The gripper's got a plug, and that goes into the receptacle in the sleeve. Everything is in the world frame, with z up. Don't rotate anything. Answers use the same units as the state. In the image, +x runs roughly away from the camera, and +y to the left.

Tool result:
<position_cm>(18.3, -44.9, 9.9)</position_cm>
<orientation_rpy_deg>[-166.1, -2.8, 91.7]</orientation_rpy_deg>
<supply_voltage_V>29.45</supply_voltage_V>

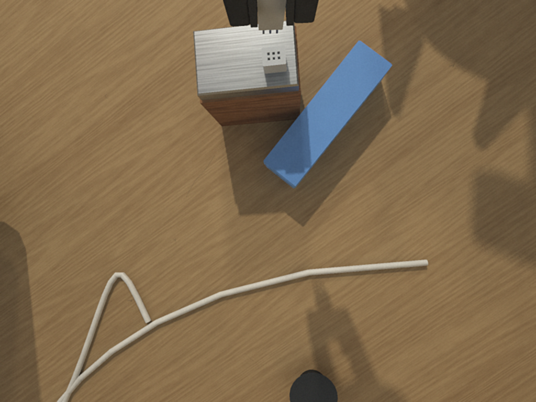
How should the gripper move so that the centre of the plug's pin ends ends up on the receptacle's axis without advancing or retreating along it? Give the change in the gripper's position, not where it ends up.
(0.8, 0.1, 0.0)
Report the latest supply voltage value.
29.45 V
